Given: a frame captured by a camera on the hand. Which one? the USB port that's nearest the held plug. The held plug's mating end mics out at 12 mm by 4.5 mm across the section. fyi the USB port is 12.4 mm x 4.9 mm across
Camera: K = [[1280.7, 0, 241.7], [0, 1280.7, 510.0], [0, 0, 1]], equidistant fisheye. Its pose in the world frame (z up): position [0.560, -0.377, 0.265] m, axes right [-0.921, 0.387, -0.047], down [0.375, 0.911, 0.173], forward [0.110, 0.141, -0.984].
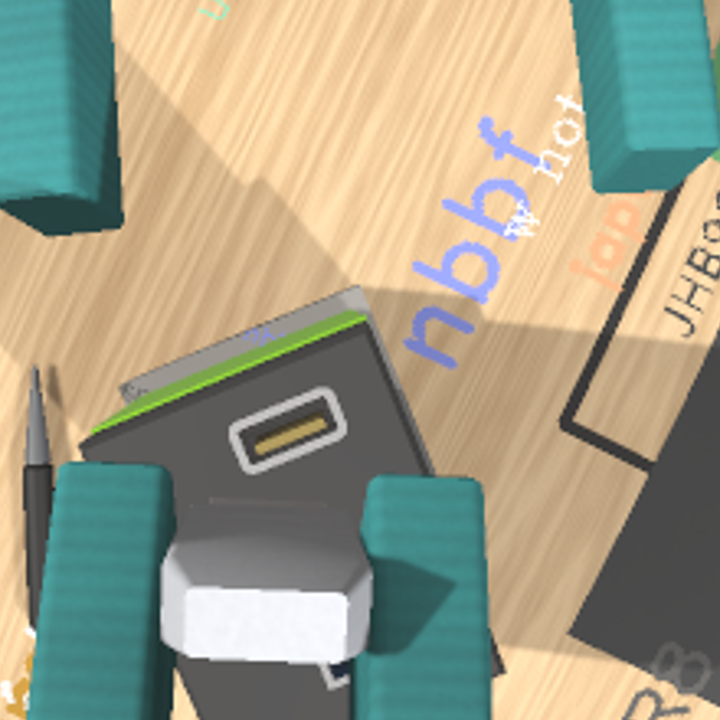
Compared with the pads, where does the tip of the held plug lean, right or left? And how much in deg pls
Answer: 0°

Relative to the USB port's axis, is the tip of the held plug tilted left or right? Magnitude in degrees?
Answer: 1° left

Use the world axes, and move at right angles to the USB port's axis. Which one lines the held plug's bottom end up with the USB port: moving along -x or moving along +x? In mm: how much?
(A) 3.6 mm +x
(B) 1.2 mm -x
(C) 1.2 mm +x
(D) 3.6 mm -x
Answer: D

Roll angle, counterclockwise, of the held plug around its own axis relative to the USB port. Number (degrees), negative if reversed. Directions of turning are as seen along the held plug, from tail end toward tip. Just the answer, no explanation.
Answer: -25

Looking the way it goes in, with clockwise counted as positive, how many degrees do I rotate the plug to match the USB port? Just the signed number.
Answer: -25

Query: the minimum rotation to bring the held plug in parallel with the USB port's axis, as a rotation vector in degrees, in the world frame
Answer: [0, 2, 0]

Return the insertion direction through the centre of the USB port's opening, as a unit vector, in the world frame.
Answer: [0.00, 0.00, -1.00]

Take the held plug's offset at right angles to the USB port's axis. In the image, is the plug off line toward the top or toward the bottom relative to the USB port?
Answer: Toward the bottom

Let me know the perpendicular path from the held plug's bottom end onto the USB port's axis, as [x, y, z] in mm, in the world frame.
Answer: [-3.6, -4.4, 0.0]

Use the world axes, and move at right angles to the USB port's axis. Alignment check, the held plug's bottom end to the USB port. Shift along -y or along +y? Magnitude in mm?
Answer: 4.4 mm -y
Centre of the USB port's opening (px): (287, 430)
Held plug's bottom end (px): (267, 521)
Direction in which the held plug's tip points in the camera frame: [0.02, -0.16, 0.99]
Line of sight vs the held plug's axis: 10°
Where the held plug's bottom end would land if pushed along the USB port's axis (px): (274, 472)
